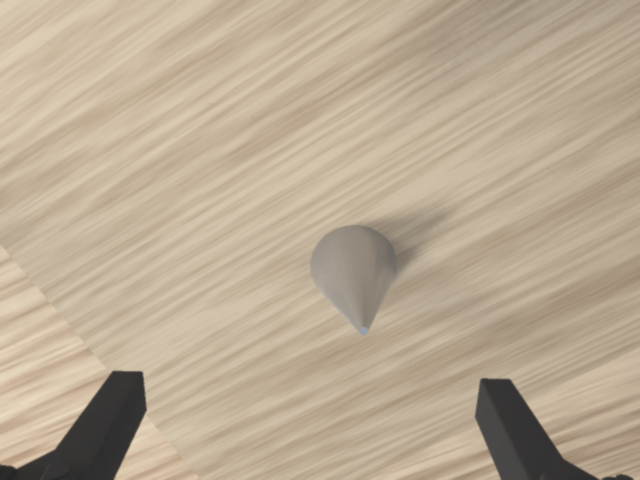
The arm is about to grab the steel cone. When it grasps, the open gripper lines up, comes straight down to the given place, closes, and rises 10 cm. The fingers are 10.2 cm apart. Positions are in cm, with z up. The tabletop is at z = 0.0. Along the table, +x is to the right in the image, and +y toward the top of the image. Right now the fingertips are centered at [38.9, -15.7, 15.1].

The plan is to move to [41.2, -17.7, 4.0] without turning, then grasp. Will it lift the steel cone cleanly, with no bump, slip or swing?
Yes

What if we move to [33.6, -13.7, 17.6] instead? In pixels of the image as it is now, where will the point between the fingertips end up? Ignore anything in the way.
[97, 387]

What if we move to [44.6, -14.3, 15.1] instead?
[501, 356]
